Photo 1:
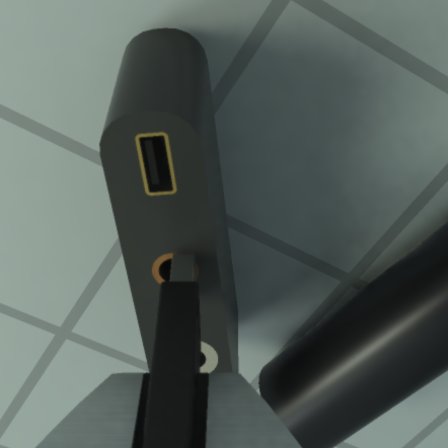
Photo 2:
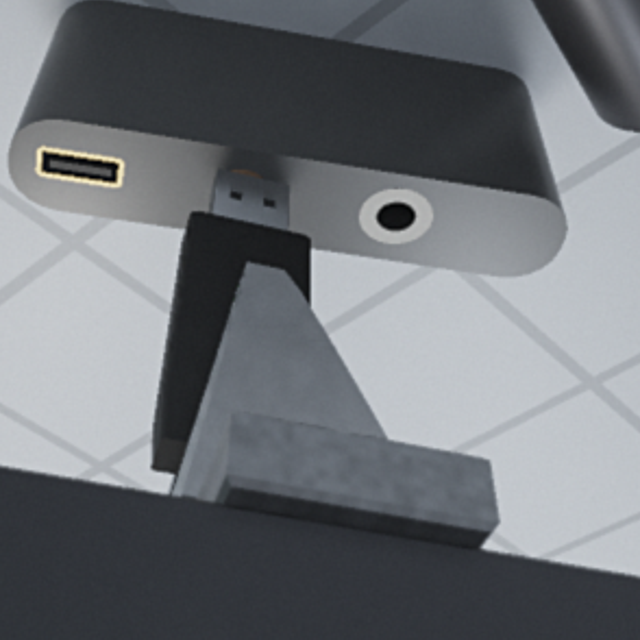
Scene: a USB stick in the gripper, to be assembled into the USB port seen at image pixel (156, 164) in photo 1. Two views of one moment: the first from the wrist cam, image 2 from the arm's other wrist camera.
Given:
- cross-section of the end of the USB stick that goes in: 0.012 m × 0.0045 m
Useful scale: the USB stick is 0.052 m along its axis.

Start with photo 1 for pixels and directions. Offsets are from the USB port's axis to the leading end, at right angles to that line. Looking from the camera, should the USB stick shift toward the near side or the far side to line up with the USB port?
Near side
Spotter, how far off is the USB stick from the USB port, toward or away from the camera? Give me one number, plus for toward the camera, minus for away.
-26 mm
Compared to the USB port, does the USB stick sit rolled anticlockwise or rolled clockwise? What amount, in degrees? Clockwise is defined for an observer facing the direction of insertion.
clockwise, 5.3 deg
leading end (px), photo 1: (184, 275)
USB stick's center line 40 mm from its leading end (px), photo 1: (172, 433)
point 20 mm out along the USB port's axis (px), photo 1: (146, 229)
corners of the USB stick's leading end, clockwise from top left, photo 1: (172, 252), (194, 252), (196, 297), (175, 297)
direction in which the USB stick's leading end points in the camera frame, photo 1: [0.00, -0.60, 0.80]
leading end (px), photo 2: (250, 186)
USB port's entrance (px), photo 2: (80, 167)
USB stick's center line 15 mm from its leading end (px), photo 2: (245, 252)
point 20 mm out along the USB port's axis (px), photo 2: (53, 256)
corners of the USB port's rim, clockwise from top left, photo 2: (41, 149), (120, 162), (117, 184), (40, 172)
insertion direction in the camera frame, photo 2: [0.00, -0.60, 0.80]
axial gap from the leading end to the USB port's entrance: 0 mm
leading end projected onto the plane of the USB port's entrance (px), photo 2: (250, 185)
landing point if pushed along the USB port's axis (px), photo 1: (184, 275)
